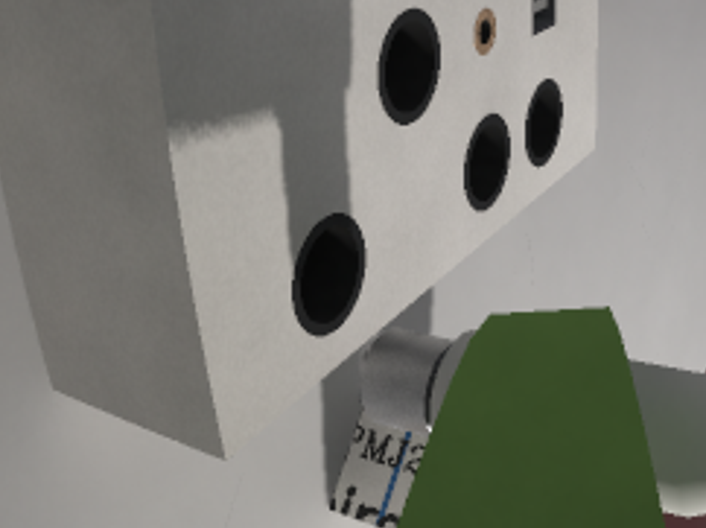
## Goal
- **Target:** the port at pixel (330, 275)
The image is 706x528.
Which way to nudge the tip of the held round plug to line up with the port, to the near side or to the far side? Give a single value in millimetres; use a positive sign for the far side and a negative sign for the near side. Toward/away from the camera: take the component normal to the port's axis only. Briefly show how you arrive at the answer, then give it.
Tip at [376, 373], port at [330, 275]
Gap along the axis ≈ 7.7 mm
Pushed straight in, it lands at [331, 360]
Its miss has a component of 22.3 px to the far side
Scale that way ≈ 3.9 px/mm
Offset = 22.3 / 3.9 = 5.7 mm
Answer: -5.7
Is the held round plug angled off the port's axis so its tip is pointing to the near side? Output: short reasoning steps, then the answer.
If it were straight, the held round plug would be seen about 60° from end-on
It's seen about 58° from end-on
Its tail end leans 60 - 58 = 2° to the near side, so its tip points to the far side
Answer: no
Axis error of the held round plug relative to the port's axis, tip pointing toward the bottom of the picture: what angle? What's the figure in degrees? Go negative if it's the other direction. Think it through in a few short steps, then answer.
Tip at [376, 373]
30 mm back along its center line: [575, 419]
If it were straight, that would be at [577, 428]
The difference has a component of 8.9 px toward the top of the picture
At about 7.93 px/mm, that's 8.9 / 7.93 = 1.1 mm
Its tail end leans asin(1.1 / 30) = 2° that way, so its tip points toward the bottom of the picture
Answer: 2
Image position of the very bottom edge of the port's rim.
[317, 323]
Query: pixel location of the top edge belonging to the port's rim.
[343, 227]
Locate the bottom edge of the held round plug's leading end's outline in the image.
[369, 406]
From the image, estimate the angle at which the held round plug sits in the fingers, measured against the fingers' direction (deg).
66
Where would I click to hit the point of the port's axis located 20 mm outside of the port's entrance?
[457, 305]
